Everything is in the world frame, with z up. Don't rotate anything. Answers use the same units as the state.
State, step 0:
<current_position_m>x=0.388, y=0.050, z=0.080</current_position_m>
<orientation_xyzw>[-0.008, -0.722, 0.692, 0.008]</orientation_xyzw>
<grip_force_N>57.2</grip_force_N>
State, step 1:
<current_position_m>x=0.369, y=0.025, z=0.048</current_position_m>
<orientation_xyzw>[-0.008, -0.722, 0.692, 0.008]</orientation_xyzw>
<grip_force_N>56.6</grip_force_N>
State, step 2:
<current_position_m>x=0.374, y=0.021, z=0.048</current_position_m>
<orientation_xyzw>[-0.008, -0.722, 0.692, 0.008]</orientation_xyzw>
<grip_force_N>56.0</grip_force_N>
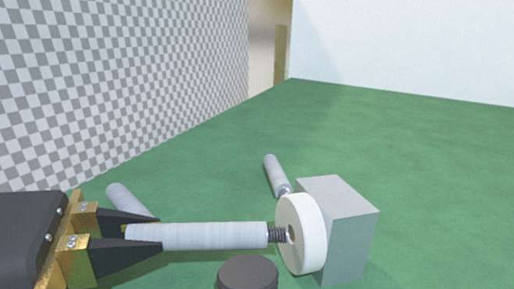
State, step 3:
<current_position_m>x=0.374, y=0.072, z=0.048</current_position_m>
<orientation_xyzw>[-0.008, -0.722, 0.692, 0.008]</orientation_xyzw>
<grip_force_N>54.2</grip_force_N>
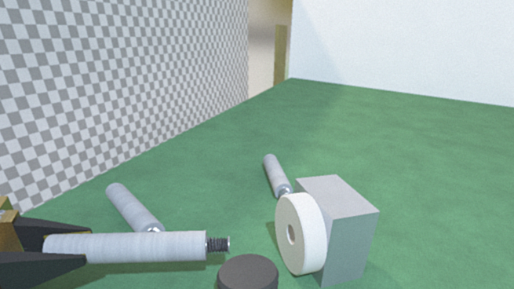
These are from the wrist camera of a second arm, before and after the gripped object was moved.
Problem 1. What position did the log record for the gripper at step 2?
x=0.374, y=0.021, z=0.048

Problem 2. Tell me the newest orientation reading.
[-0.008, -0.722, 0.692, 0.008]

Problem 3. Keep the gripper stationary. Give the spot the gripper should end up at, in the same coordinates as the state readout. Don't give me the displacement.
x=0.374, y=0.072, z=0.048
